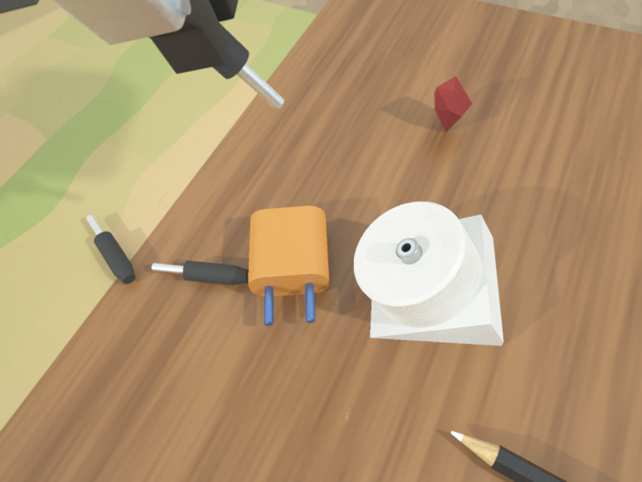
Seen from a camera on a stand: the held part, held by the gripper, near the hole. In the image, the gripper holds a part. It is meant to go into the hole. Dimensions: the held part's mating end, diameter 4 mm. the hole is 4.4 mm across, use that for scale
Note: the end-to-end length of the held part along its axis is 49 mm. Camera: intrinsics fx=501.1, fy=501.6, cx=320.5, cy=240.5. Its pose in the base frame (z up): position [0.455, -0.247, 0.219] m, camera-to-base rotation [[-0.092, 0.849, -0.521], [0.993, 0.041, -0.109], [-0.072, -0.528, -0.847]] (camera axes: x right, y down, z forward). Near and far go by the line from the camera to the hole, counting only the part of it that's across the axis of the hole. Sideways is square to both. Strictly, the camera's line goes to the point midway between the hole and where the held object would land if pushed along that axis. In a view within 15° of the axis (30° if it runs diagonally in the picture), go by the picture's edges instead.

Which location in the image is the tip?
(280, 104)

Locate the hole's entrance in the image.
(406, 247)

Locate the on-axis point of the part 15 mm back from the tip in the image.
(244, 71)

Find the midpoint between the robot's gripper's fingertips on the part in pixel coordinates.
(208, 35)

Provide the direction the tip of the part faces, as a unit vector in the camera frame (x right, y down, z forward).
[0.62, 0.44, 0.65]

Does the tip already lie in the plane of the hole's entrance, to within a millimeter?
No

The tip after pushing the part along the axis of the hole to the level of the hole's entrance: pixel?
(393, 244)

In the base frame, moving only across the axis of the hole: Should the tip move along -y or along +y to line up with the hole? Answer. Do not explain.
+y

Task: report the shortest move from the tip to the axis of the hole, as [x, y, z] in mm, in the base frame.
[3.0, 5.1, 2.5]

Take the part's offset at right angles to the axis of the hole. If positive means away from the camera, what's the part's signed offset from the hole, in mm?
+5.5 mm

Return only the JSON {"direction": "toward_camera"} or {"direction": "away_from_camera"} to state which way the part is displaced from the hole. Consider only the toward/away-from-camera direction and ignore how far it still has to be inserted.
{"direction": "away_from_camera"}

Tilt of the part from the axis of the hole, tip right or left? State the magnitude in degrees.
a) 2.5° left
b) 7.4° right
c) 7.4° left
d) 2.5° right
b

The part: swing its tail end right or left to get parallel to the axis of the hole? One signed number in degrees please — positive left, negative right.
-7.4

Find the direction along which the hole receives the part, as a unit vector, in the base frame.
[0.00, 0.44, -0.90]

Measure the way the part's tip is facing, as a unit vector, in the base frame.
[-0.02, 0.56, -0.83]

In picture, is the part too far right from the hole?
No

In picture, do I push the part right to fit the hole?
Yes
